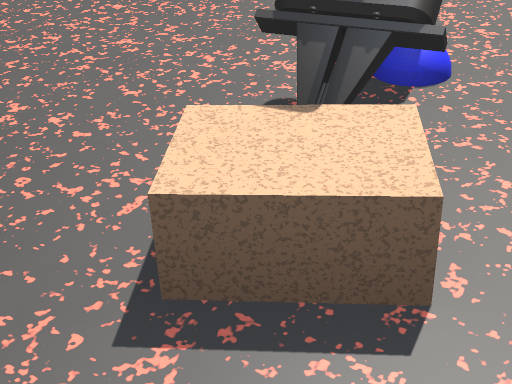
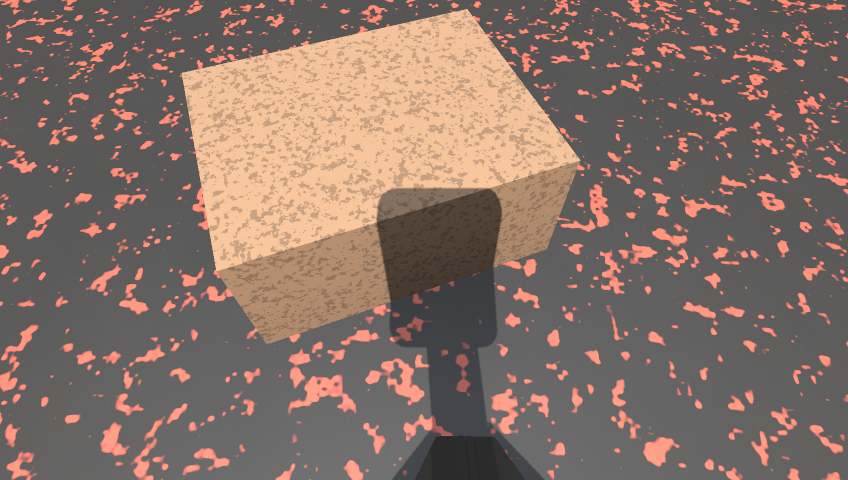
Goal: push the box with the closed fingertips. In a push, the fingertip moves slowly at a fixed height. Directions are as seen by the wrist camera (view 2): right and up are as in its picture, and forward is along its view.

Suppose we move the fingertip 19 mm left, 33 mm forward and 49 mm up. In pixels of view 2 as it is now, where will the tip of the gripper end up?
(396, 245)

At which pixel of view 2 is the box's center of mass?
(373, 165)

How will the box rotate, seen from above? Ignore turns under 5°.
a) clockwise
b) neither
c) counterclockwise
b
